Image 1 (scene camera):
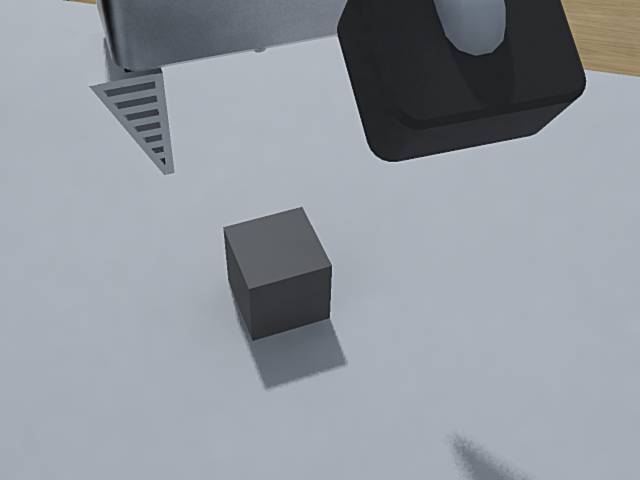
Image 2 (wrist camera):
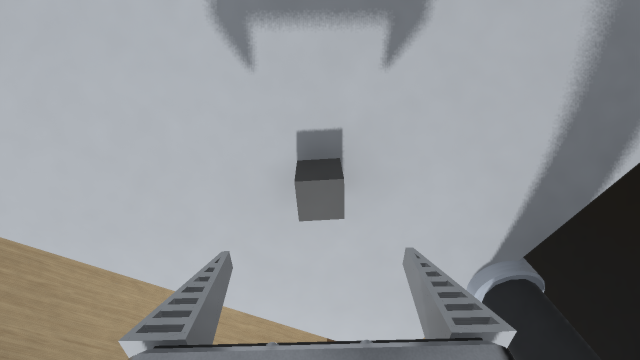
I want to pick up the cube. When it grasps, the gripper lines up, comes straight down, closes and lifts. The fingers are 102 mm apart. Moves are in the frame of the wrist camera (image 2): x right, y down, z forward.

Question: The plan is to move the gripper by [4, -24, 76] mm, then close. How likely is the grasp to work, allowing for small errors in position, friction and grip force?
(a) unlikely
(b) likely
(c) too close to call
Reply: a

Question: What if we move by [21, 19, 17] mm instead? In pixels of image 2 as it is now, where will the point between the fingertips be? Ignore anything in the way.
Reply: [350, 279]

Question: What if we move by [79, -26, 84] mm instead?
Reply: [406, 201]

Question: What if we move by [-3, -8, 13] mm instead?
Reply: [314, 238]

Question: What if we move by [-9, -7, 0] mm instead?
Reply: [302, 244]

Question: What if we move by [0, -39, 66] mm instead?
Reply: [318, 188]

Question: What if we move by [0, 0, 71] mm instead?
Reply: [318, 233]

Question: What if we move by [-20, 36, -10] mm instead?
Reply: [280, 327]

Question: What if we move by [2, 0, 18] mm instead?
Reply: [321, 249]
